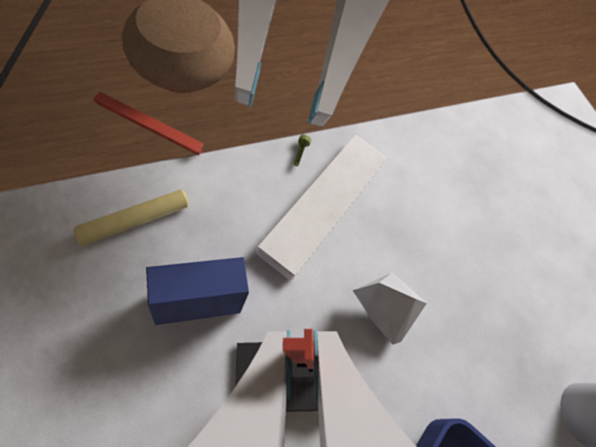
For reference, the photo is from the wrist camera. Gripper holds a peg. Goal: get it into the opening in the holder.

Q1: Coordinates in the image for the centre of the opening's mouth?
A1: (306, 362)
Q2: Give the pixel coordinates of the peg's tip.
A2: (304, 359)
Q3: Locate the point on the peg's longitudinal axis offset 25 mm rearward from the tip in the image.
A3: (303, 355)
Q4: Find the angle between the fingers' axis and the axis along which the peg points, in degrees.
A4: 39.3
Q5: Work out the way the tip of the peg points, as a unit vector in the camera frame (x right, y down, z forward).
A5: [0.03, 0.35, 0.94]
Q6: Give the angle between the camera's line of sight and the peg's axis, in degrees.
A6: 3.0
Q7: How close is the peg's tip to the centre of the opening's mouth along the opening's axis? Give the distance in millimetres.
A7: Unclear from nearly end-on: probably 11 to 33 mm. A look from the side would help.
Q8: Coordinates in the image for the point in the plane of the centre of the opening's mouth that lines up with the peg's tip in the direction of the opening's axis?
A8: (304, 365)
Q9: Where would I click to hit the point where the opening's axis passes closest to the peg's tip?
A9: (306, 356)
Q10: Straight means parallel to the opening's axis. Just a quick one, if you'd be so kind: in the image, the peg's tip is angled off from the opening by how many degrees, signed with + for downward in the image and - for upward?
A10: -4.6°
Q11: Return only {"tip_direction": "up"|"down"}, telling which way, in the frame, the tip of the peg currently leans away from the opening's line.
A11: {"tip_direction": "up"}
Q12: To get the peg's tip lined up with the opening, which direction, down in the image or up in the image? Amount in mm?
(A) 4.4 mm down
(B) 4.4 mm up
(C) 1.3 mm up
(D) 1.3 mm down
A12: C
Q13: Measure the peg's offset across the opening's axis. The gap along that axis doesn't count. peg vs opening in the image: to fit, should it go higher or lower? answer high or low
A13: high
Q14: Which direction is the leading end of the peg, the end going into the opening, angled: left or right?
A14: right
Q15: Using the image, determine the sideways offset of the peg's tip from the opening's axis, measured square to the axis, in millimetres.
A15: 1.5
